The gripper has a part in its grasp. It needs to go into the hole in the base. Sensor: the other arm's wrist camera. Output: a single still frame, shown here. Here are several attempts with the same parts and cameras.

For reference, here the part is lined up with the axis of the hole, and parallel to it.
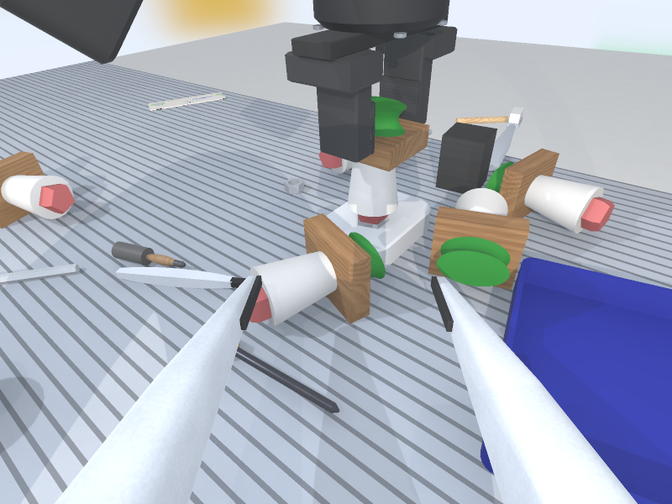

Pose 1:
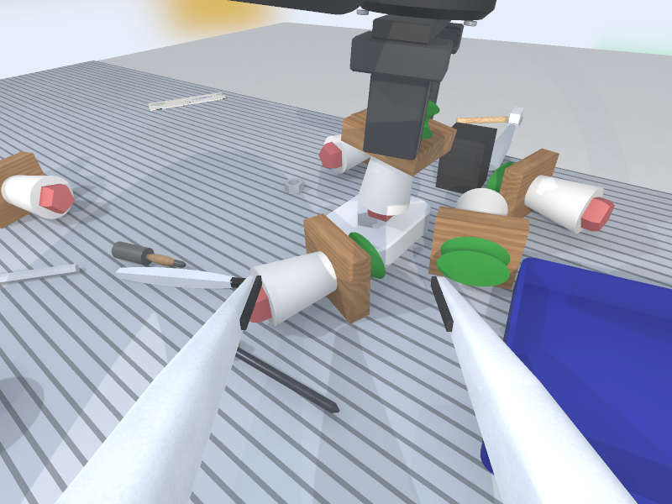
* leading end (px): (380, 212)

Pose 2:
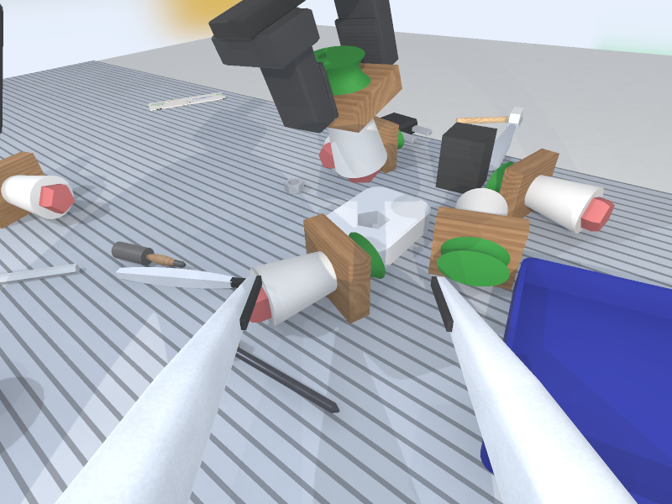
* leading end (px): (364, 174)

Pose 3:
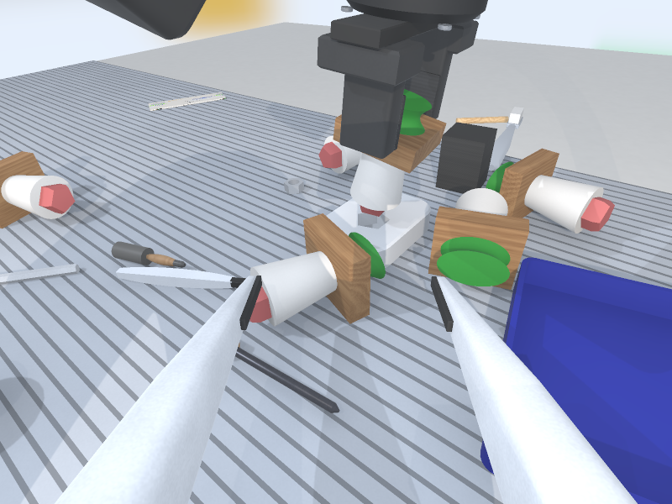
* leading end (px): (372, 207)

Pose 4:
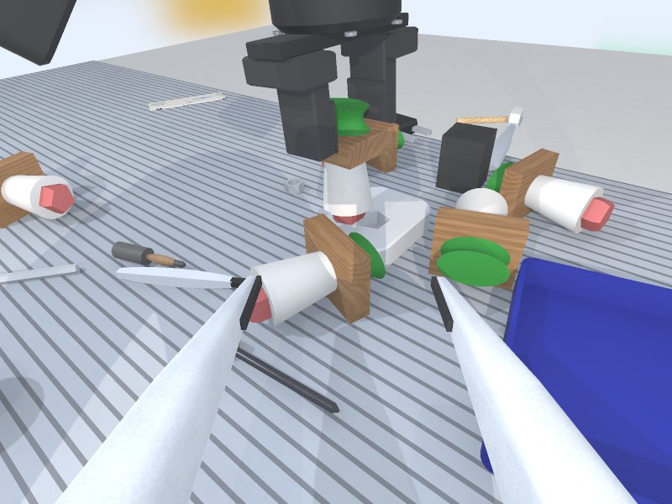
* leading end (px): (348, 217)

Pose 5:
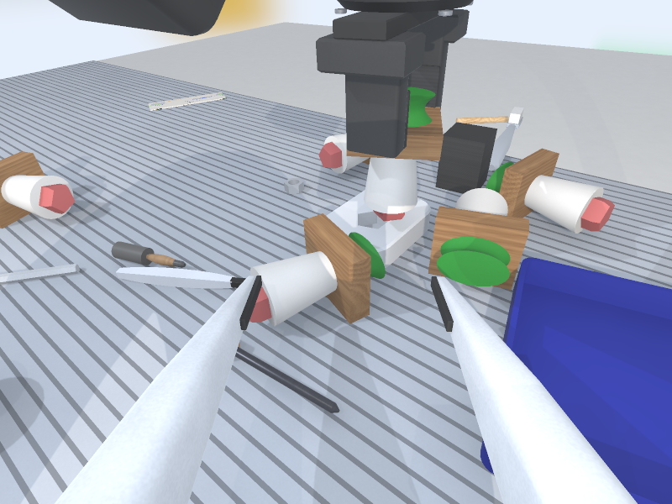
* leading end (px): (389, 213)

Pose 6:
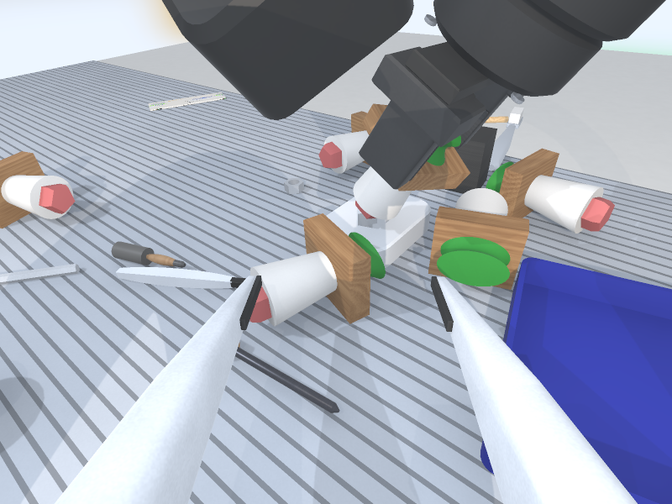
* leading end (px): (369, 208)

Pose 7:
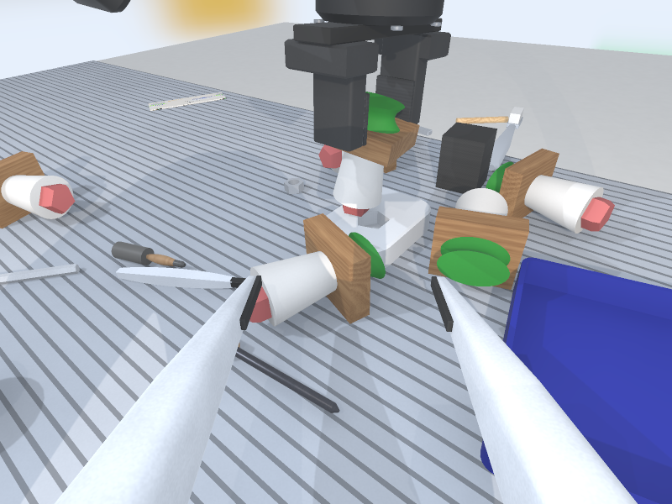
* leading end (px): (355, 209)
